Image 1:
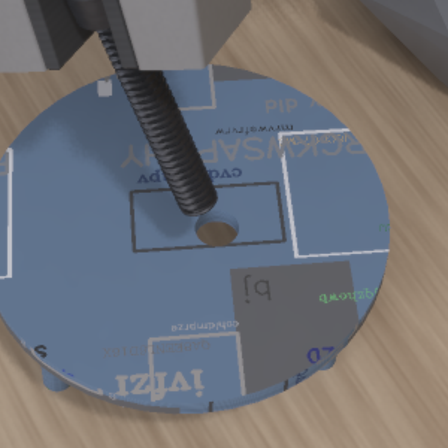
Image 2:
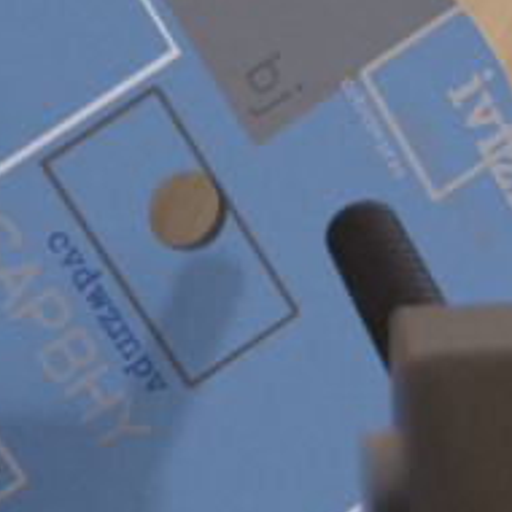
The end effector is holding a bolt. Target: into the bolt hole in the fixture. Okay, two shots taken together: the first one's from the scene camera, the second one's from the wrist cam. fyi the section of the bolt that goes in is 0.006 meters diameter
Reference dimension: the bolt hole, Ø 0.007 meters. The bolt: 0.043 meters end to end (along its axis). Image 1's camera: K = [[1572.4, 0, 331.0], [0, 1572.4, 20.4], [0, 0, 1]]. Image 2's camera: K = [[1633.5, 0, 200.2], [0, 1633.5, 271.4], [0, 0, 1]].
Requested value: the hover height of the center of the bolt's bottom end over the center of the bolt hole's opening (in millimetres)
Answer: 18.9 mm
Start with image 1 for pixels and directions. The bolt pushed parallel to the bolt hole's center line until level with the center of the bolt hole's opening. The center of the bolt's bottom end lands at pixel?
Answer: (198, 274)
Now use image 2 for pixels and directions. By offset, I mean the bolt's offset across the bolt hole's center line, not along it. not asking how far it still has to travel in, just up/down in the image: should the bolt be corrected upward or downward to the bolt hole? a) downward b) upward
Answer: a
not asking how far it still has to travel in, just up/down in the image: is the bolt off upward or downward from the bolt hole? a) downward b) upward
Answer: b
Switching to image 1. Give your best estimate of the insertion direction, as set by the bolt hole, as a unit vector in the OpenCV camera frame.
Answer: [-0.07, 0.67, 0.74]
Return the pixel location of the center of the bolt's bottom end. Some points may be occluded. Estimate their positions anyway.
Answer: (199, 203)
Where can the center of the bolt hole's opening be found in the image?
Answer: (217, 227)
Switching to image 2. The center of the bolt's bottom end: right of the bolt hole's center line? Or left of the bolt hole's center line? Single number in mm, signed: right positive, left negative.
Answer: 8.9
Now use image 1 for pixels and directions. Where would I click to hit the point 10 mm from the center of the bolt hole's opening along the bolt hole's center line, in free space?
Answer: (218, 191)
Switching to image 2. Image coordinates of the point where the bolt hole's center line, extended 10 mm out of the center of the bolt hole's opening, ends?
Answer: (216, 232)
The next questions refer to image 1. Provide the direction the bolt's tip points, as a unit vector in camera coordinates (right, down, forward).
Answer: [0.27, 0.76, 0.59]
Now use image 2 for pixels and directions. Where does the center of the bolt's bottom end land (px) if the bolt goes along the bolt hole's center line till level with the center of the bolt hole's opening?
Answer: (288, 191)
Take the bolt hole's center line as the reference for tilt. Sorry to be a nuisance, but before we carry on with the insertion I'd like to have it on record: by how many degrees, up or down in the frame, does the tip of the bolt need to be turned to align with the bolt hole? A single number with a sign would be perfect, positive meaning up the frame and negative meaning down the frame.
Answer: -22°
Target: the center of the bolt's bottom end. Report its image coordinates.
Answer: (360, 230)
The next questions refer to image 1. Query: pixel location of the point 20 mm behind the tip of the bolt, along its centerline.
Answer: (153, 102)
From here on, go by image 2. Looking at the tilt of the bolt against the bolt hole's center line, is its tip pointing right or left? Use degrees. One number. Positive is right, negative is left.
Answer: 1
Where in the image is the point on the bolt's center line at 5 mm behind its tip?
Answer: (380, 267)
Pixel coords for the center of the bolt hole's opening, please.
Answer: (187, 211)
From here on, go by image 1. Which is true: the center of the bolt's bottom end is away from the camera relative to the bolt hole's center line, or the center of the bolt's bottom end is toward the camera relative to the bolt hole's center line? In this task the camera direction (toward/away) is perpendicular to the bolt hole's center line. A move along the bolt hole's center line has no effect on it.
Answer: toward
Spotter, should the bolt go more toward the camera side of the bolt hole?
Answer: No
